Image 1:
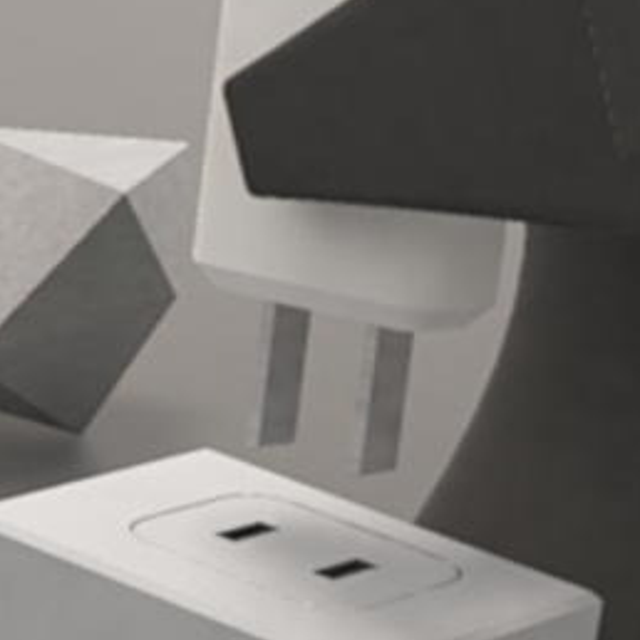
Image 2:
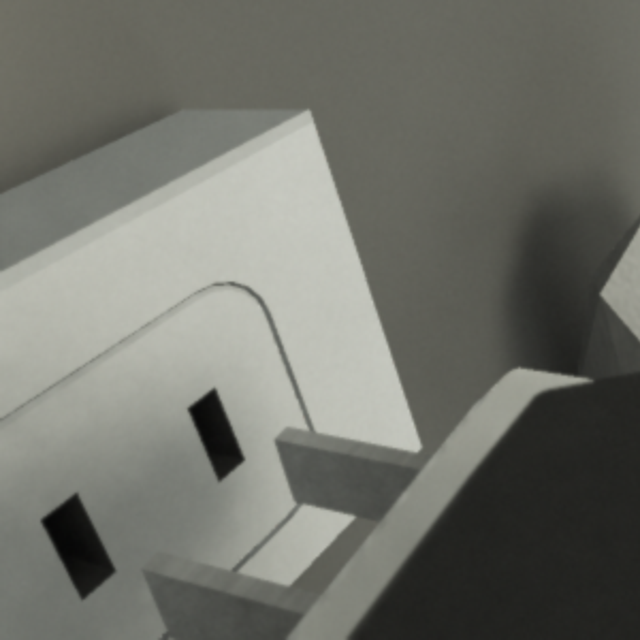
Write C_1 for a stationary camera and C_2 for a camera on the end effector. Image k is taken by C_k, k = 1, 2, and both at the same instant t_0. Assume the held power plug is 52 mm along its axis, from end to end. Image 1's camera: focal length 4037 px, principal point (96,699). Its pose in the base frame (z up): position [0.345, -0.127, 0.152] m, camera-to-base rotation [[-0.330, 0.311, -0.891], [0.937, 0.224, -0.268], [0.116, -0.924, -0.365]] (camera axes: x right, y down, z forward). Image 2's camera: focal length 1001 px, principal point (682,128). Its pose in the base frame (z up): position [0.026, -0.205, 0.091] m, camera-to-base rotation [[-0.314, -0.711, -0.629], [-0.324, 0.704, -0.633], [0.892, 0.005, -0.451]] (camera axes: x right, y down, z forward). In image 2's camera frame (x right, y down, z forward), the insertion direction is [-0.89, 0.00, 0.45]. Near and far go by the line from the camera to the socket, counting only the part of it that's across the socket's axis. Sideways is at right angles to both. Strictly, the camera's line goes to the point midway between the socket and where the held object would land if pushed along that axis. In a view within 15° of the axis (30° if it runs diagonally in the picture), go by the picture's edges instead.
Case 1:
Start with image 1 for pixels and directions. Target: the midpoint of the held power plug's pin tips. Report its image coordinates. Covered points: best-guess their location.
(320,460)

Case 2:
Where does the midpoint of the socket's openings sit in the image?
(295,550)

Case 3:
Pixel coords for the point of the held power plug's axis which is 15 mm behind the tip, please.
(339,313)

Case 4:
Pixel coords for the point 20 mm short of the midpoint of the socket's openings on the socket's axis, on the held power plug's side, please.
(322,362)

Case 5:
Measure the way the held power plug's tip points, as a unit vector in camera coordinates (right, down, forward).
[-0.11, 0.96, 0.25]

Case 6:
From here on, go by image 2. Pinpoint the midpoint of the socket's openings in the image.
(152,487)

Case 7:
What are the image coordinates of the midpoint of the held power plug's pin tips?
(227,523)

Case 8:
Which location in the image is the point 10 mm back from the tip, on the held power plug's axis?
(339,551)

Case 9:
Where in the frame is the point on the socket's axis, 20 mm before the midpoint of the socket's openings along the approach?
(340,535)

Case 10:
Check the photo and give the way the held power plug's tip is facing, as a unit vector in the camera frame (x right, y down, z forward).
[-0.94, -0.06, 0.35]

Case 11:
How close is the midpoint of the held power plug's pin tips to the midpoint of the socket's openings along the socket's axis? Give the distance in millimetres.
10.1 mm

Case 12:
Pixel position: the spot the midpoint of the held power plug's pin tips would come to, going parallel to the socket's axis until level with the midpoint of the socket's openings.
(138,499)

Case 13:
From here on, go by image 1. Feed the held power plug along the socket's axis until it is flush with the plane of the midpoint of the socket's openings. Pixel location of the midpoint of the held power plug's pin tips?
(306,554)

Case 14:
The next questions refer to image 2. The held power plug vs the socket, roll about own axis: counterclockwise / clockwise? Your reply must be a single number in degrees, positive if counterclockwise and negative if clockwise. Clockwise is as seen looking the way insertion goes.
0

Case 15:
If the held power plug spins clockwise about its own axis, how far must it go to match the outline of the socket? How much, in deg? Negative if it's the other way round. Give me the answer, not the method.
0

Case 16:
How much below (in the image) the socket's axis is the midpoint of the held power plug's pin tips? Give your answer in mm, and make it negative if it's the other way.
1.1

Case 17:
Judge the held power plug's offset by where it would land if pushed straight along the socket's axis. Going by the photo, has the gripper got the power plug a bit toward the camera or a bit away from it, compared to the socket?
A bit toward the camera, 0.7 mm.

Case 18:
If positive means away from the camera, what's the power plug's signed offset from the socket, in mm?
-0.7 mm

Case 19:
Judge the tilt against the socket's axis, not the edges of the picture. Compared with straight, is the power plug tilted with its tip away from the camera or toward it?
It's tilted with its tip toward the camera.

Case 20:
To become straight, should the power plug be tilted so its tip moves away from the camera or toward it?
It should be tilted so its tip moves away from the camera.
